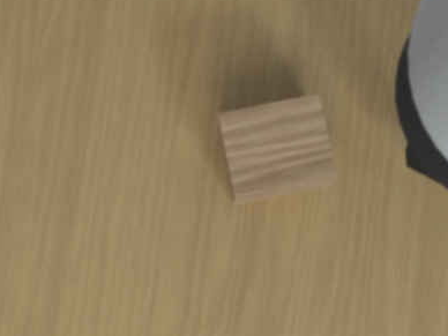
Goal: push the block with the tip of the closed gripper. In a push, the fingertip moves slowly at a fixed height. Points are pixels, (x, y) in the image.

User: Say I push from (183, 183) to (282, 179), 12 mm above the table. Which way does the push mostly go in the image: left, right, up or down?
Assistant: right

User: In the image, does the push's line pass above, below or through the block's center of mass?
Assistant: Below it

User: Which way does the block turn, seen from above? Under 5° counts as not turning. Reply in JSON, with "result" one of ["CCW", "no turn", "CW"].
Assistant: {"result": "CCW"}
